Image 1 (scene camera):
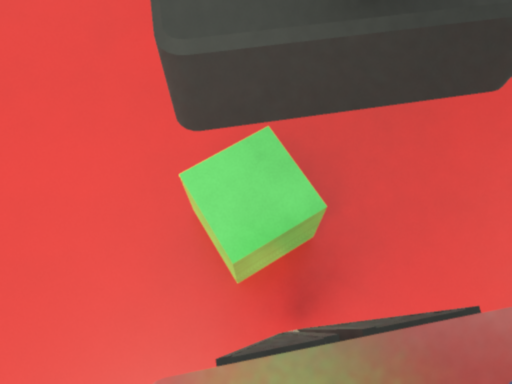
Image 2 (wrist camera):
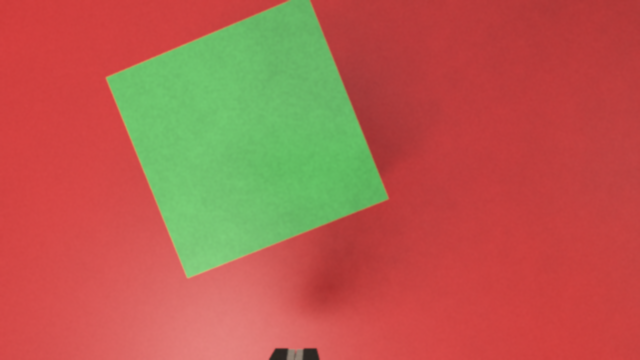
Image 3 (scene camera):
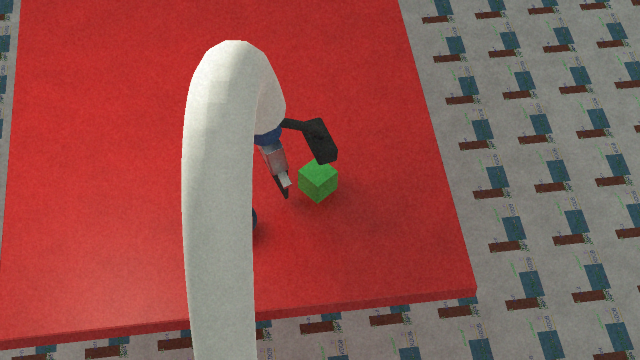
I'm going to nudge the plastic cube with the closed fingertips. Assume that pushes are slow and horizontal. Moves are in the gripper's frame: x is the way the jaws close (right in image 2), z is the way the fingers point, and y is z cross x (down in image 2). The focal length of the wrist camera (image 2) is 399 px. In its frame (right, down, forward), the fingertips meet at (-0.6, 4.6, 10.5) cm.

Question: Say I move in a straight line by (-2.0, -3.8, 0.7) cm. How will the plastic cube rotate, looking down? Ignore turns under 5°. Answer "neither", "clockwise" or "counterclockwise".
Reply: clockwise
